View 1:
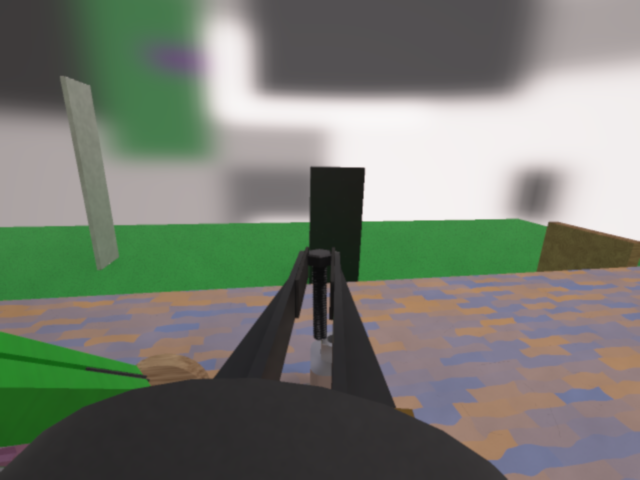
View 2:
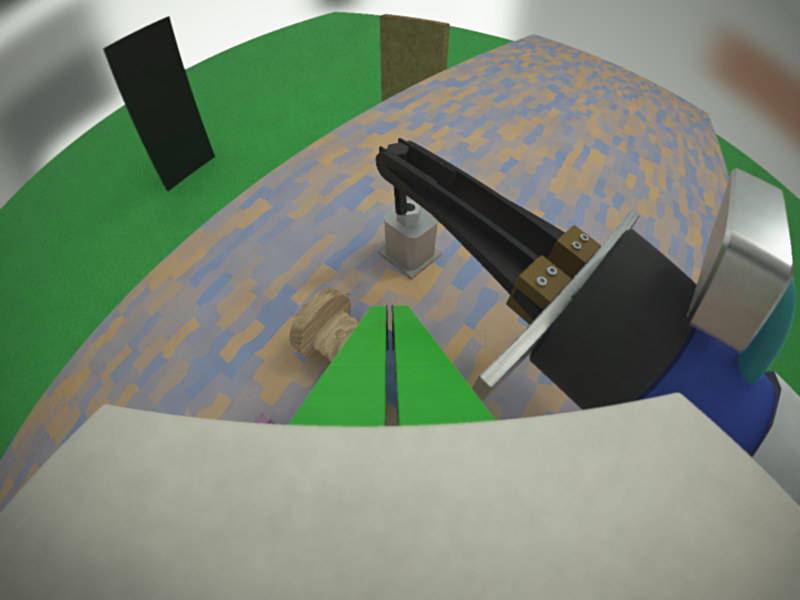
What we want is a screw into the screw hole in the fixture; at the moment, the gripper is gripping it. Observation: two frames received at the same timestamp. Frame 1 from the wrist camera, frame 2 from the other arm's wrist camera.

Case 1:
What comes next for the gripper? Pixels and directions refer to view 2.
Swing the screw's tail end 3° right, pivoting on its bottom. Shift the screw 4.9 mm right and 6.5 mm to the far side. Then guide it straight in.
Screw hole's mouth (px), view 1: (334, 339)
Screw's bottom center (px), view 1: (320, 337)
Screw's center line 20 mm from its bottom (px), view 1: (319, 304)
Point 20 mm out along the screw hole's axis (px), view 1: (335, 307)
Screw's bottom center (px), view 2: (401, 211)
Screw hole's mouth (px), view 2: (408, 207)
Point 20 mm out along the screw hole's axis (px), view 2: (409, 184)
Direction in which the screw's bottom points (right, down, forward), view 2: [0.05, 0.55, 0.83]
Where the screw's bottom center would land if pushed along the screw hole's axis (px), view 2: (401, 213)
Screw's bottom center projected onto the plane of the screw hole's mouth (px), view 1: (320, 339)
